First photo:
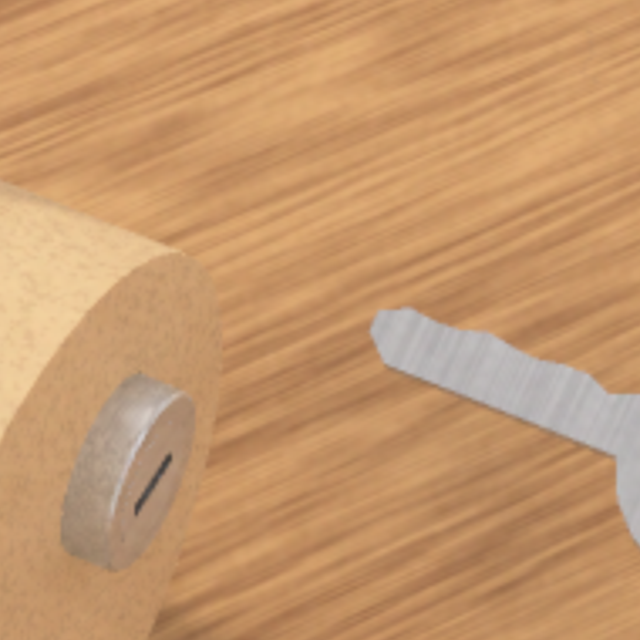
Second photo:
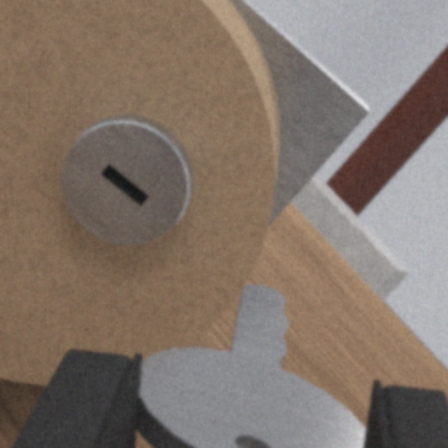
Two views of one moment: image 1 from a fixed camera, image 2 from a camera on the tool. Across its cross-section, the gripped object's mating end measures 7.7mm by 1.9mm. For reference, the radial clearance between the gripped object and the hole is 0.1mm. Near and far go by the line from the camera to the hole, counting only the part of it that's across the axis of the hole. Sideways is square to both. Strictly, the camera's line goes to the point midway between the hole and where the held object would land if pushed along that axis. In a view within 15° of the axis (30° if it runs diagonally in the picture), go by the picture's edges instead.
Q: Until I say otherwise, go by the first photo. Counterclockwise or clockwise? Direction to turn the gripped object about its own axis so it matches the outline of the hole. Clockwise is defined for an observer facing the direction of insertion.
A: Clockwise

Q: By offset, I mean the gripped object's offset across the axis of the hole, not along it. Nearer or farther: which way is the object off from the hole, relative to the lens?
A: Farther

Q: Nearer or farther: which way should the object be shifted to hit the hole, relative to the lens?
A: Nearer
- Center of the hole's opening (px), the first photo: [152, 483]
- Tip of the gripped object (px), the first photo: [375, 323]
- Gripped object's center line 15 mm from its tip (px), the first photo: [506, 375]
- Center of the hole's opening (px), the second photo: [125, 185]
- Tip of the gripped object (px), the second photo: [267, 293]
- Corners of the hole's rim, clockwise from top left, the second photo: [108, 163], [149, 196], [141, 206], [100, 174]
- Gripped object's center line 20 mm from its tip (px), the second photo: [261, 344]
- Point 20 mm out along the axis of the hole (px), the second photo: [100, 219]
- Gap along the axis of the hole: 12.7 mm
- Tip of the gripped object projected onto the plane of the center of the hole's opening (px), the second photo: [270, 266]
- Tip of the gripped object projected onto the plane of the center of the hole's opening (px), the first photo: [265, 280]

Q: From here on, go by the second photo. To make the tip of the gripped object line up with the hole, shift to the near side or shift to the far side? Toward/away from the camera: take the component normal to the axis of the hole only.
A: Near side

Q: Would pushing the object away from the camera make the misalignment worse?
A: Yes
